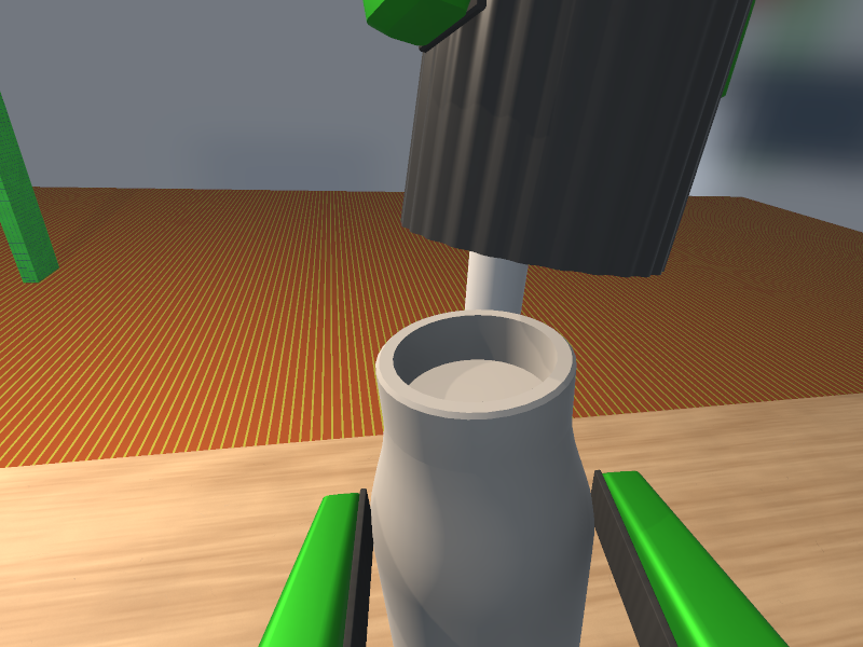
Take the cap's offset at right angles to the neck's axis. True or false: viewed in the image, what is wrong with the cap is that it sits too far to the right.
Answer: True
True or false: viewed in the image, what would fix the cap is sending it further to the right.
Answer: False
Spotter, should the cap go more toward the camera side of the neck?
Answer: Yes
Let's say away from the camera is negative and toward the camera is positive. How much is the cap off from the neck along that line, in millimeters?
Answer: -2.0 mm
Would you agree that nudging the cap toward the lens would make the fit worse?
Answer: No
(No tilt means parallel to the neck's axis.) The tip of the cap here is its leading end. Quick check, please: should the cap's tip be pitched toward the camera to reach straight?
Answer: No
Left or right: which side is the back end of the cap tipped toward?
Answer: Right
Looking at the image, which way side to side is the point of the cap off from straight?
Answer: Left
